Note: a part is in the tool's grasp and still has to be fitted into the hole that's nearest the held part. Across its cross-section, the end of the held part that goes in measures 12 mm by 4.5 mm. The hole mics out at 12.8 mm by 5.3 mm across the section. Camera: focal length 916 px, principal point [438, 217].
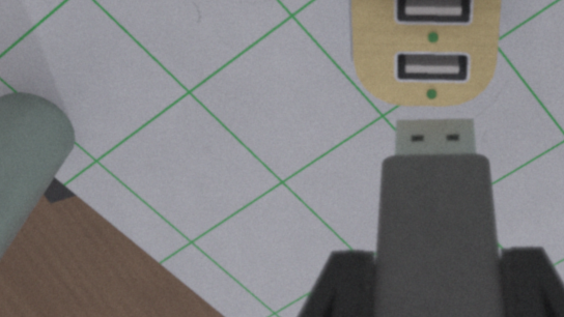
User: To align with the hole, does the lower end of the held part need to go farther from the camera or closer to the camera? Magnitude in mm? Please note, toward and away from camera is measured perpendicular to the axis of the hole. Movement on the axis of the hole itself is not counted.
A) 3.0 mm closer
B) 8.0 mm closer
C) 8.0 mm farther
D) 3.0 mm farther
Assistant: D
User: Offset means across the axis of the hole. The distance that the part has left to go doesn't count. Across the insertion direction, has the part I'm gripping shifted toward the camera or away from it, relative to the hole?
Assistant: It has shifted toward the camera.
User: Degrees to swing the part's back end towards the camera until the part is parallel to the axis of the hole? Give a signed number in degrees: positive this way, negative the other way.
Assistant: 0
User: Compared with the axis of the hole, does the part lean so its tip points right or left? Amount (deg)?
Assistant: 0 degrees
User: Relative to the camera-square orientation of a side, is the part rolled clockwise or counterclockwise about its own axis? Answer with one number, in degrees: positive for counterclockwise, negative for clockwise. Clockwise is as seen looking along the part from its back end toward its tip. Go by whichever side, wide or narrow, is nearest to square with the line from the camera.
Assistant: 0
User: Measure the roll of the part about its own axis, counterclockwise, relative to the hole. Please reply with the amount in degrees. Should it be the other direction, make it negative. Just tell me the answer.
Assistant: 2
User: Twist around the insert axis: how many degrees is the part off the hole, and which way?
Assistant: 2°, counterclockwise
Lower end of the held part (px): [435, 130]
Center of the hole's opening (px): [432, 67]
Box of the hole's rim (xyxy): [396, 53, 468, 80]
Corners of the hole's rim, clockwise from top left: [396, 53], [468, 54], [467, 80], [396, 79]
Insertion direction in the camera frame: [-0.01, -0.61, 0.80]
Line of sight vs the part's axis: 32 degrees
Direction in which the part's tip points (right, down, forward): [-0.01, -0.61, 0.80]
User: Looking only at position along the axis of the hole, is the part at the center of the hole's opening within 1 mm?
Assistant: No
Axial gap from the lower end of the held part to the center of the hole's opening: 26.4 mm
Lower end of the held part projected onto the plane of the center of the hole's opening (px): [433, 52]
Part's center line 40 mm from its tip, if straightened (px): [438, 305]
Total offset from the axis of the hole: 3.0 mm
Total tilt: 0 degrees
